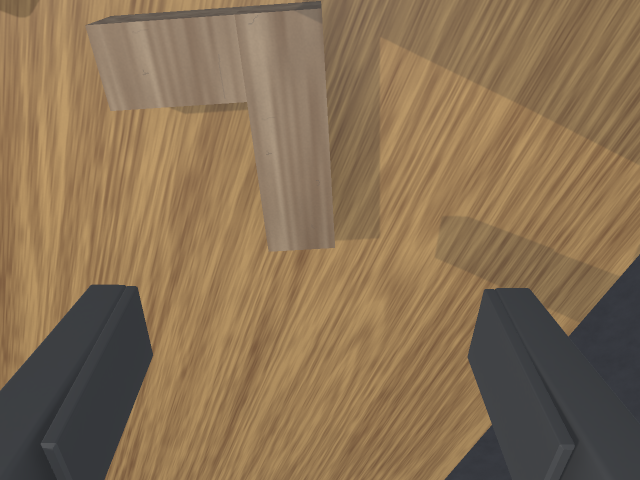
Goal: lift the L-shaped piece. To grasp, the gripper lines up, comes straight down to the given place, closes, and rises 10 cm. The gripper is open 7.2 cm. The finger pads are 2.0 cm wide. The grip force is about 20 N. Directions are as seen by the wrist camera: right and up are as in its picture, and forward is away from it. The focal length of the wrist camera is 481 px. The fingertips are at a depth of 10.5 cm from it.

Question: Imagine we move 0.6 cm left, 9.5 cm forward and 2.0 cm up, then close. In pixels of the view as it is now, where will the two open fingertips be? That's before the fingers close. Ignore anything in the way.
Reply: (214, 233) and (387, 235)

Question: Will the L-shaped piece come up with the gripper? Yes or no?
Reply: Yes

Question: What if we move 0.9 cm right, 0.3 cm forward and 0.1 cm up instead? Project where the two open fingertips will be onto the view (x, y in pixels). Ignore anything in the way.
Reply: (190, 315) and (508, 318)

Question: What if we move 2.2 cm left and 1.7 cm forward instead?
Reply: (86, 310) and (369, 312)

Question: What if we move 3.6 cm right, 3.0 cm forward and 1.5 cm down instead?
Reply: (314, 354) and (568, 356)
